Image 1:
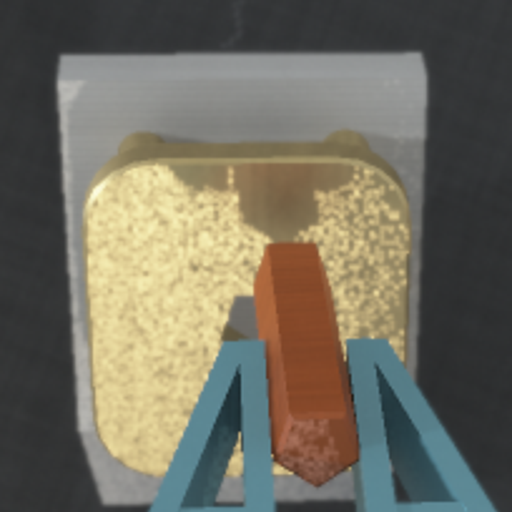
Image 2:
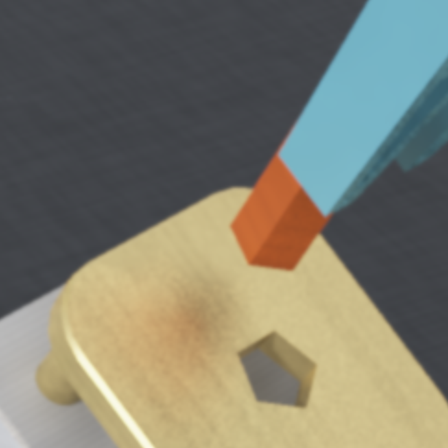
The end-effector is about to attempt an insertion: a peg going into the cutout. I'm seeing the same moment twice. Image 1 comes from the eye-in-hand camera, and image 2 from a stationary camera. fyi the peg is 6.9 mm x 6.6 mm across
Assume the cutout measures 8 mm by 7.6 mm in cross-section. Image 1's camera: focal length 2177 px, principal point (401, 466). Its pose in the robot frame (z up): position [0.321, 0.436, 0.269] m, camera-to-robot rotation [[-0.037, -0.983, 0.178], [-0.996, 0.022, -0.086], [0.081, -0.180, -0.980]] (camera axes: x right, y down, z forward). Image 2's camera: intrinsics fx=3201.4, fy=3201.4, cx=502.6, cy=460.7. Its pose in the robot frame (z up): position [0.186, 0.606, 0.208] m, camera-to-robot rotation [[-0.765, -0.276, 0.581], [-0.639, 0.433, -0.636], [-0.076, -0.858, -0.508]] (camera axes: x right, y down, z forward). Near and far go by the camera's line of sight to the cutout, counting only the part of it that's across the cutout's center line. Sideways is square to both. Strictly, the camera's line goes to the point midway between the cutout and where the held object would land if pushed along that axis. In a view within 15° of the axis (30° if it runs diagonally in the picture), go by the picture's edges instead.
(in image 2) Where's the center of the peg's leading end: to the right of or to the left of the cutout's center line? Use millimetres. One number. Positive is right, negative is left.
-8.6

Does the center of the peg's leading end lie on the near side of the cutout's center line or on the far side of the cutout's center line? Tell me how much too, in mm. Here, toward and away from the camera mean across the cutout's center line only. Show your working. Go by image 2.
Image 2: tip at (265, 243), cutout at (278, 371)
Image 1: tip at (291, 271), cutout at (262, 326)
Let g be the gap along the axis, d the offset away from image 2's camera, and s the offset to the right in image 2
s ≈ -8.6 mm
In image 2 it looks 7.5 mm out along the axis: 0.62 g + 0.79 d + 0.02 s = 7.5
In image 1 it looks 2.9 mm across the axis (right is positive): 0.98 d + 0.19 s = 2.9
Solving: g = 6.5 mm, d = 4.6 mm
=> 4.6 mm to the far side

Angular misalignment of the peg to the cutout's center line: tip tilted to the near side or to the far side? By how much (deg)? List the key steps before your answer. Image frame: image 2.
If it were straight, the peg would be seen about 39° from end-on
It's seen about 42° from end-on
Its rear end leans 42 - 39 = 3° to the far side, so its tip points to the near side
=> 3° to the near side
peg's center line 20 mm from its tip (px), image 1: (305, 367)
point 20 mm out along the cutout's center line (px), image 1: (269, 441)
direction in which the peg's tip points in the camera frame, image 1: [-0.10, -0.47, 0.88]
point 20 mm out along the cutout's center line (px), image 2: (377, 266)
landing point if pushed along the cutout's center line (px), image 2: (234, 278)
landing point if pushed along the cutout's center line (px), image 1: (288, 237)
